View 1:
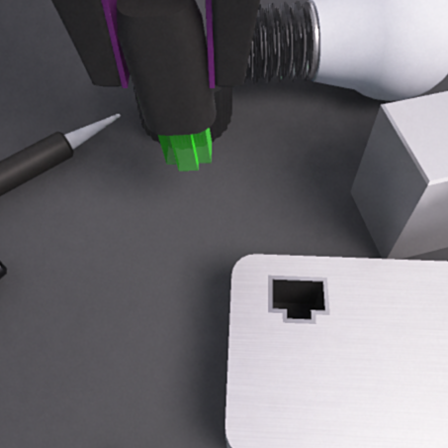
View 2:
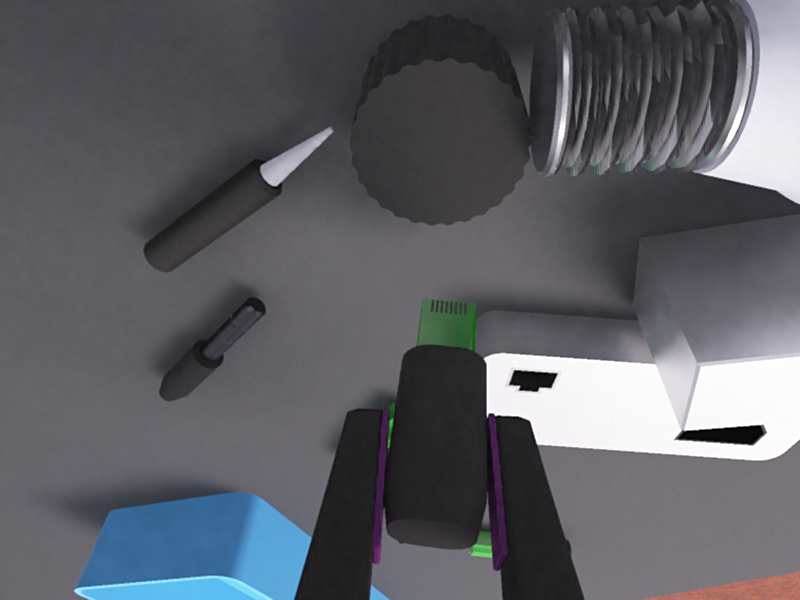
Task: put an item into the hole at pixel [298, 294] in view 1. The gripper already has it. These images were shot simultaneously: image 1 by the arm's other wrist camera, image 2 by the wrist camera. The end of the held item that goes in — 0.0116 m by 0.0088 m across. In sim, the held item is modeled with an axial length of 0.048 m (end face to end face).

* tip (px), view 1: (189, 154)
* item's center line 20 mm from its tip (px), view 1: (177, 102)
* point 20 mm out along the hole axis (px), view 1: (308, 257)
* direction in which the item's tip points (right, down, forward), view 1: [0.07, 0.59, 0.81]
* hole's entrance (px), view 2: (533, 379)
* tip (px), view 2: (448, 310)
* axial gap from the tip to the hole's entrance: 9 mm
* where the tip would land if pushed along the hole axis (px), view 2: (447, 283)
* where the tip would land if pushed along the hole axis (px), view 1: (191, 173)
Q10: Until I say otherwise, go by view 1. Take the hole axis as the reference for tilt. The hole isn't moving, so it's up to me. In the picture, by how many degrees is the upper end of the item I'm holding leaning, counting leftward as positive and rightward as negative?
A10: 4°
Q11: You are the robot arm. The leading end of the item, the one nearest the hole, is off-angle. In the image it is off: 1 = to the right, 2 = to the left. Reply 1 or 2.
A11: 1
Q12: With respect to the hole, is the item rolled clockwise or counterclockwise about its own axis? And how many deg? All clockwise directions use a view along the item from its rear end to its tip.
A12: 2° counterclockwise
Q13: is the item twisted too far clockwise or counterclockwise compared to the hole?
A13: counterclockwise
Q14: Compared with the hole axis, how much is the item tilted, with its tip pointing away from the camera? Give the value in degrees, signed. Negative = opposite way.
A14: 0
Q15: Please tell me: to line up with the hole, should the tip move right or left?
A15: right
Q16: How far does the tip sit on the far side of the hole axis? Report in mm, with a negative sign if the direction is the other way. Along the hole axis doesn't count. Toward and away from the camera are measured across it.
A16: 34
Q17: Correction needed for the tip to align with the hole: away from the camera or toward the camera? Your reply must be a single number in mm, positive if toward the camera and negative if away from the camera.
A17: 34
